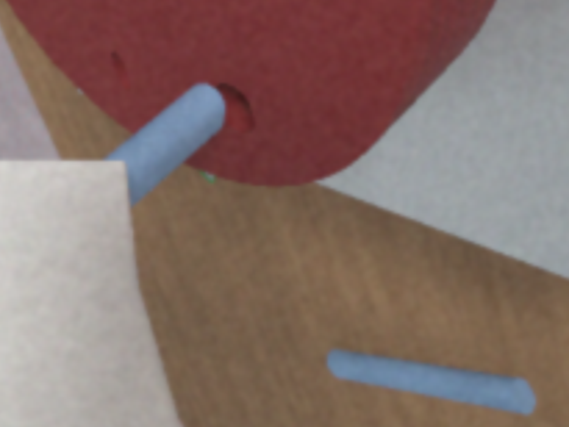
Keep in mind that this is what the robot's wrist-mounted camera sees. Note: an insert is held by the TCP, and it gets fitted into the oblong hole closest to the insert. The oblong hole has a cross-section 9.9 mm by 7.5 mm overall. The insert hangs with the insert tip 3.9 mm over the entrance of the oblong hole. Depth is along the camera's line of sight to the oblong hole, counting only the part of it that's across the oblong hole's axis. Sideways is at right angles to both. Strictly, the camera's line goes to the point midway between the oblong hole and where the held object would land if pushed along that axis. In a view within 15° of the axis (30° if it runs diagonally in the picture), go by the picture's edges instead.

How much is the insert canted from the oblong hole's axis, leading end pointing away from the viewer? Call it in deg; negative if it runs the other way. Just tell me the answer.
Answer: 11
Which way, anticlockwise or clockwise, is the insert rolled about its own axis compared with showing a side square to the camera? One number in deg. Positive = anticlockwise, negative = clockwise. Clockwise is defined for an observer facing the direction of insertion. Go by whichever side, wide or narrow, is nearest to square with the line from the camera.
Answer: 32
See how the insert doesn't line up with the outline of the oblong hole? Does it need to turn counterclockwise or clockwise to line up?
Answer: counterclockwise
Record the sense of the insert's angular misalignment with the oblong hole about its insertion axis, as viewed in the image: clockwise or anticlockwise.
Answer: clockwise
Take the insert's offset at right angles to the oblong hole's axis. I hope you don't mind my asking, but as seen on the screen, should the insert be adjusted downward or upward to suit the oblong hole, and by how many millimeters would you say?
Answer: Downward, 3 mm
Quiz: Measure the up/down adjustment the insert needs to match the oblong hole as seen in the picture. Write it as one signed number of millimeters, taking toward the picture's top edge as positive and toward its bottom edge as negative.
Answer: -3 mm
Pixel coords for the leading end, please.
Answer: (206, 107)
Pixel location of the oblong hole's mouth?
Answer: (234, 108)
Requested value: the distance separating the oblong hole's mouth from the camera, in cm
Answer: 15.3 cm
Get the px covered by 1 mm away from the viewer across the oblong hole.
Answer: 3.4
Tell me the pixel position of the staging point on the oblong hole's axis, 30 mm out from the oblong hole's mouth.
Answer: (108, 221)
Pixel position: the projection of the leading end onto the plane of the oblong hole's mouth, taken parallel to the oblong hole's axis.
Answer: (221, 94)
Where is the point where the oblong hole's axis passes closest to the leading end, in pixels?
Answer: (219, 121)
